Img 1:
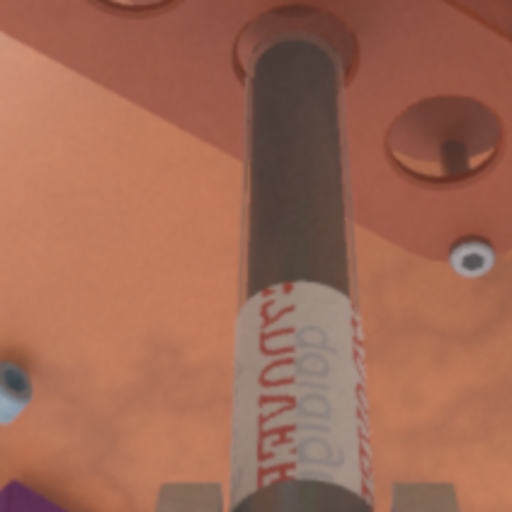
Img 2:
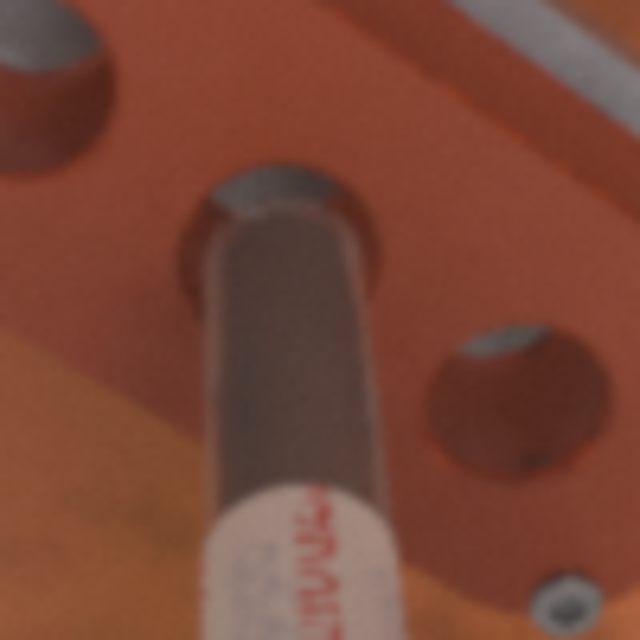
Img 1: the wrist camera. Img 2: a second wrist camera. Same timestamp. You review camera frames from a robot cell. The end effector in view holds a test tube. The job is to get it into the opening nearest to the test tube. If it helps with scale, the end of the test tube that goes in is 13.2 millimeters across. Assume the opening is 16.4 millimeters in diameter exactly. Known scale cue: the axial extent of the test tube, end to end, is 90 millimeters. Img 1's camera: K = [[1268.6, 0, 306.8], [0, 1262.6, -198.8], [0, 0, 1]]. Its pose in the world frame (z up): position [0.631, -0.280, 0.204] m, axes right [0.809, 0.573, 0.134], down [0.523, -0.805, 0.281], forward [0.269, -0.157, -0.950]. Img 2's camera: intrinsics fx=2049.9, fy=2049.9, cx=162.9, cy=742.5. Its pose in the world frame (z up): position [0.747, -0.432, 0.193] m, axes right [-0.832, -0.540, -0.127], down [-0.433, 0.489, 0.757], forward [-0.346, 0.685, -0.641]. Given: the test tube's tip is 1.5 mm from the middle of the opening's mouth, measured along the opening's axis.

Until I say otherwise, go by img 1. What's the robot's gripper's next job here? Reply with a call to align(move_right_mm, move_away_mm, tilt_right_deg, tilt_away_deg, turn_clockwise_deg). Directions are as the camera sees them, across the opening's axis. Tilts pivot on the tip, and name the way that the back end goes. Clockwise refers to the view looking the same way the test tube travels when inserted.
align(0.3, -0.4, 0, 0, 0)
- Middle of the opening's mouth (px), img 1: (296, 57)
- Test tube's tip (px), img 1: (294, 66)
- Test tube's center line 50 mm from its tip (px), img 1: (299, 370)
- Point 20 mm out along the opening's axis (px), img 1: (298, 156)
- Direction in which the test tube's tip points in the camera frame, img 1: [-0.02, -0.43, 0.90]
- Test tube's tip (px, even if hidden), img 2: (283, 263)
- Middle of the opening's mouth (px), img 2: (279, 259)
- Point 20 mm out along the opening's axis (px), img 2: (285, 378)
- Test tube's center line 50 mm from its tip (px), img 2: (301, 615)
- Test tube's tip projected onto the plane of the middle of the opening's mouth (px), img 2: (282, 255)
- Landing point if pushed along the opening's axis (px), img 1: (294, 59)
